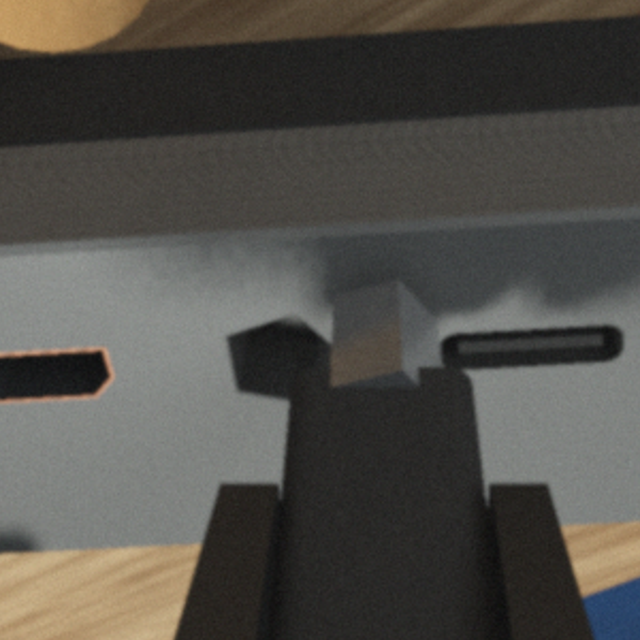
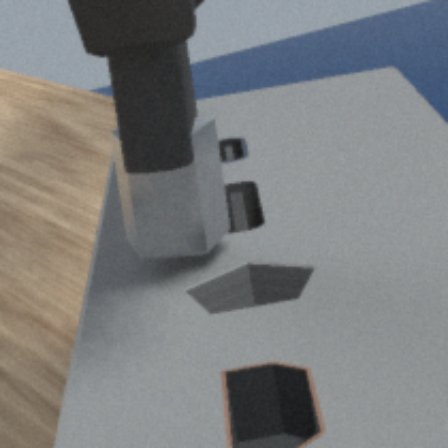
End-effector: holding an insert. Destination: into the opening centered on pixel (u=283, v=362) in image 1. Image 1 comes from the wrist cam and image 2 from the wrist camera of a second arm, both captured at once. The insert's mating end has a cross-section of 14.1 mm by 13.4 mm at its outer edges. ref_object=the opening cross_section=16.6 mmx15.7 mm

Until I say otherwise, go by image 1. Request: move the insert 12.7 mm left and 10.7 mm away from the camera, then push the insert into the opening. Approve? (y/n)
No. Turn the insert 4° counterclockwise, as seen from its rear end. Then make that move, and slide it straight in.

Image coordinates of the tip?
(381, 319)

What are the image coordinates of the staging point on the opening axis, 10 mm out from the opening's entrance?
(276, 417)

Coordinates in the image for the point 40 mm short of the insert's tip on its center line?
(384, 605)

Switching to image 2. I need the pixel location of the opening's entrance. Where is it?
(251, 285)

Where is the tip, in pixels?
(178, 243)

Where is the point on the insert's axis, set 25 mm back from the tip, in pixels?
(150, 61)

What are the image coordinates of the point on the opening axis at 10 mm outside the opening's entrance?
(238, 208)

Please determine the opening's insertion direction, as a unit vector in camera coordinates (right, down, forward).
[0.15, 0.97, 0.21]

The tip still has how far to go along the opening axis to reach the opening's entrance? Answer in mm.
2.3 mm

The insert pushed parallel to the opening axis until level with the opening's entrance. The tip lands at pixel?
(181, 259)

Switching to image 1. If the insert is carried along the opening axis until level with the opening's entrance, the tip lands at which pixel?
(381, 307)
